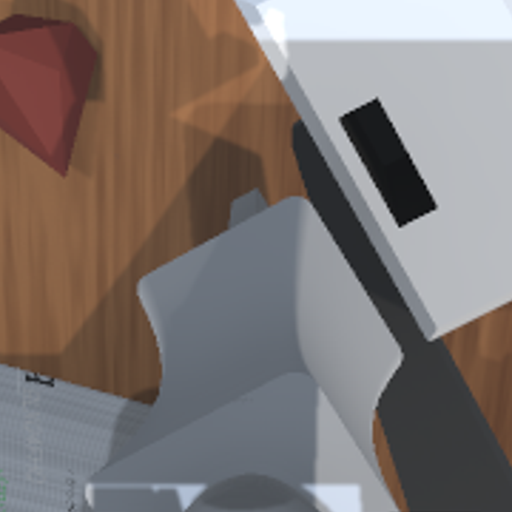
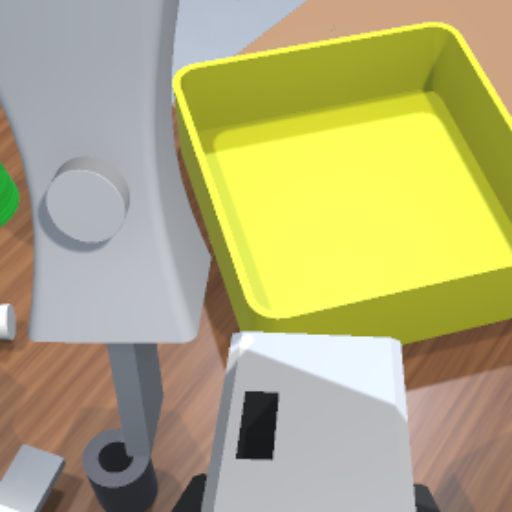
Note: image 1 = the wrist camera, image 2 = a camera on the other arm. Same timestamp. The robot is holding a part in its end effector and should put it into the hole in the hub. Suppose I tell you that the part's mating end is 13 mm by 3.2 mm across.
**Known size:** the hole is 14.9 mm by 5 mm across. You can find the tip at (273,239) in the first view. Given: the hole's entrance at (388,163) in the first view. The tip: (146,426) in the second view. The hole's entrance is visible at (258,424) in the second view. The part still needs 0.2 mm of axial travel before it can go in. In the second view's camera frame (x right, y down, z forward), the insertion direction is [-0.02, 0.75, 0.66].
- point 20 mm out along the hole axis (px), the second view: (256,302)
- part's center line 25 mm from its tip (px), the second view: (121,267)
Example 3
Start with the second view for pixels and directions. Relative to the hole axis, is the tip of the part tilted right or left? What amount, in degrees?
1° right
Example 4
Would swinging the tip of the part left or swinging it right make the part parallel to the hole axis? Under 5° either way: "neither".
neither
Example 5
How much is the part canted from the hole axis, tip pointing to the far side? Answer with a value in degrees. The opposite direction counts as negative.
0
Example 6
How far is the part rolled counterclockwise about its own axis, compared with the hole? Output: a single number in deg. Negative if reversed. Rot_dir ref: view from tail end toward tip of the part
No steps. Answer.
2
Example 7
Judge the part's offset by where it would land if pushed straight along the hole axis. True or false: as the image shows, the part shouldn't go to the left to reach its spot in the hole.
True
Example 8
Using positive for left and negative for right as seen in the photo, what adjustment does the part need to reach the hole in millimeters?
-16 mm
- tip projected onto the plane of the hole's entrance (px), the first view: (273,238)
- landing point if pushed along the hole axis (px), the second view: (146,427)
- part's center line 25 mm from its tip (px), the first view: (269,340)
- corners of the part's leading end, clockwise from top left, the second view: (142,398), (163,398), (151,455), (128,455)
